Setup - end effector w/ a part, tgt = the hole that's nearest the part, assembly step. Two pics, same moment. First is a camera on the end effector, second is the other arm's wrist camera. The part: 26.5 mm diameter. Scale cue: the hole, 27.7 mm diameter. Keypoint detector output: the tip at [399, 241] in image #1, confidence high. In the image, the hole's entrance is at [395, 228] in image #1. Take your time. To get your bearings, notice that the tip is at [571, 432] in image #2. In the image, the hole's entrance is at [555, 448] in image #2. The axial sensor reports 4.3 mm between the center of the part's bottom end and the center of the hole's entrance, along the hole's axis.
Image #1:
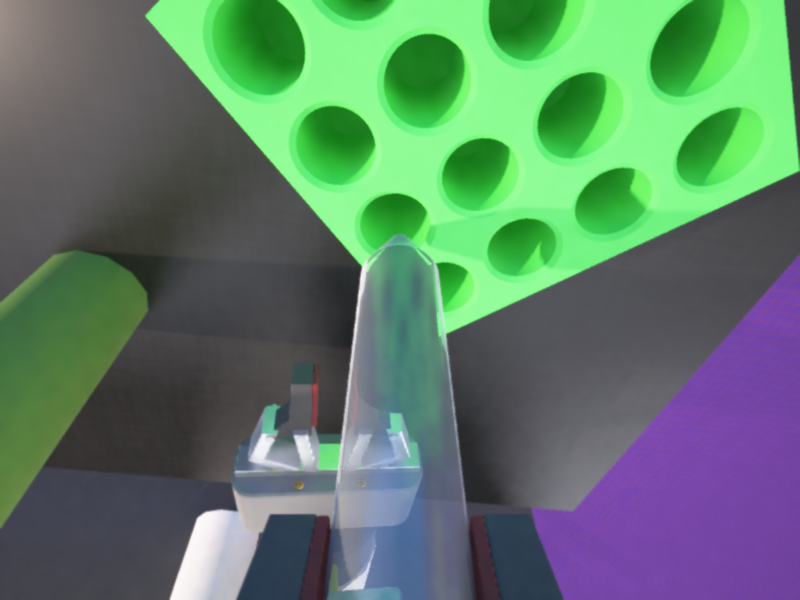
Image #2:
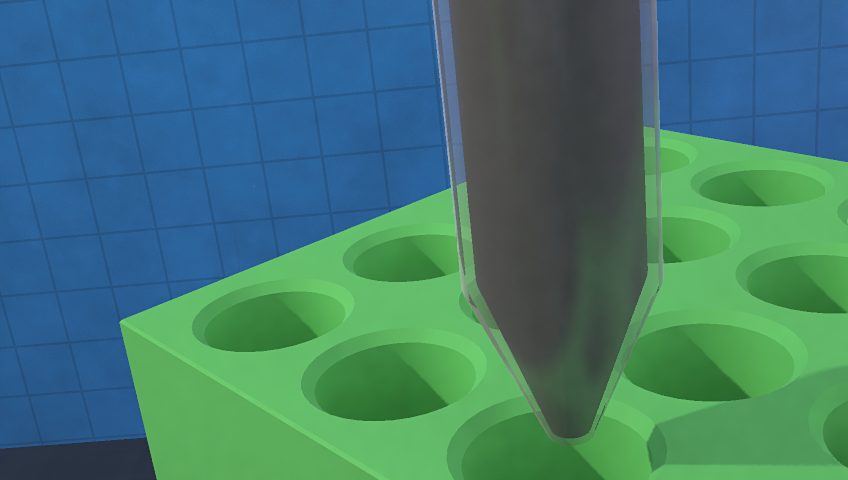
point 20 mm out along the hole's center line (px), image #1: [394, 257]
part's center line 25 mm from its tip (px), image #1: [399, 280]
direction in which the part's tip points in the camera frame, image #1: [0.00, -0.63, 0.78]
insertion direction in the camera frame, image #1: [0.00, -0.63, 0.78]
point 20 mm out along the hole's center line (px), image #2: [546, 325]
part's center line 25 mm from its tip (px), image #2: [560, 270]
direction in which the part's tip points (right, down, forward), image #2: [0.11, 0.92, 0.37]
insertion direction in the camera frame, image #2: [0.11, 0.92, 0.37]
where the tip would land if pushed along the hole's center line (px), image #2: [572, 458]
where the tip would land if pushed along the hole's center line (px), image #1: [399, 235]
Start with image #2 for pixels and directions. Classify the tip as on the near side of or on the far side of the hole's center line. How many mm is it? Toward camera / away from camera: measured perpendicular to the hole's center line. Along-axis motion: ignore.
near side, 3 mm
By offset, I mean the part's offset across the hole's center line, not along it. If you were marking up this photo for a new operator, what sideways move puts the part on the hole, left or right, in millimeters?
Left, 2 mm
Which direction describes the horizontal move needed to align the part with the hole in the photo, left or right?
Left
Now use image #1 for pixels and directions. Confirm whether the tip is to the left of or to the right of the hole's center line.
right
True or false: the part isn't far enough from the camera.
False
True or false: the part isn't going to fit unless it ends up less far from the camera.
True
